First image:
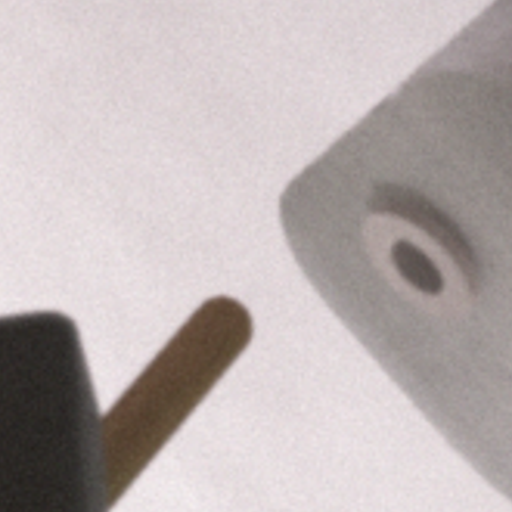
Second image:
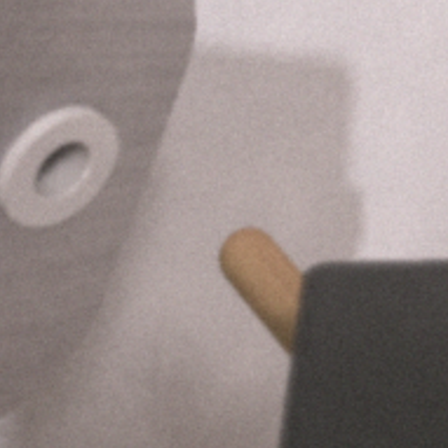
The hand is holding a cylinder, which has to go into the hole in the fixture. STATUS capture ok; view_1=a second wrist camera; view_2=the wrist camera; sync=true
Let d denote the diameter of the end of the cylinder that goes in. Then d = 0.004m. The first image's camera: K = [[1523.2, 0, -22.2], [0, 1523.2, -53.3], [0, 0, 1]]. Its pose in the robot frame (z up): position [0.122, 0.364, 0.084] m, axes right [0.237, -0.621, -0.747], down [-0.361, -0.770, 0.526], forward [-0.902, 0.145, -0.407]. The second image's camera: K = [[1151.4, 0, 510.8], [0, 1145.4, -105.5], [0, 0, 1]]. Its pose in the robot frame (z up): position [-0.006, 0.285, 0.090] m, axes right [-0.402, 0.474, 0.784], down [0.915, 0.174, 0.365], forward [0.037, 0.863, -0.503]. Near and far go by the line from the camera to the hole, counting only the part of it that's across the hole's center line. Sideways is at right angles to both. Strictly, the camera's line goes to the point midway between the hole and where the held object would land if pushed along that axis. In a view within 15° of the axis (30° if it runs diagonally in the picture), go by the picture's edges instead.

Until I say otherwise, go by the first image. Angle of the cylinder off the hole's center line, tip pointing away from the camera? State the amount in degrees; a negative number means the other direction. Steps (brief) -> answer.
If it were straight, the cylinder would be seen about 67° from end-on
It's seen about 59° from end-on
Its rear end leans 67 - 59 = 8° towards the camera, so its tip points away from the camera
=> +8
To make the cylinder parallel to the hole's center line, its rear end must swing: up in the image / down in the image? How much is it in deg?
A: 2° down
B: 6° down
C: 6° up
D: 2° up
C
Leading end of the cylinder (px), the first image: [239, 306]
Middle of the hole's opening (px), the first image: [414, 266]
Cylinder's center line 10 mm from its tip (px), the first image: [149, 412]
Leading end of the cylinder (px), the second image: [232, 238]
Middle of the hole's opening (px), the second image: [64, 170]
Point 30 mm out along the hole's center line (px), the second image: [369, 421]
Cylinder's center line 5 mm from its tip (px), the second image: [272, 286]
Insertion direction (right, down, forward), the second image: [-0.78, -0.36, 0.50]
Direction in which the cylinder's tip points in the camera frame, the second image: [-0.68, -0.48, 0.56]
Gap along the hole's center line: 11.7 mm
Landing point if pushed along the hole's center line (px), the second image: [130, 159]
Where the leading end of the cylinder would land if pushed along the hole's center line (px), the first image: [354, 201]
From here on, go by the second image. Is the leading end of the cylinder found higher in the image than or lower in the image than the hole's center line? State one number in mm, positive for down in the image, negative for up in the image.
-3.4
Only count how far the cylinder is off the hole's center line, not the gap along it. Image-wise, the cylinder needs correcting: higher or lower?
Lower
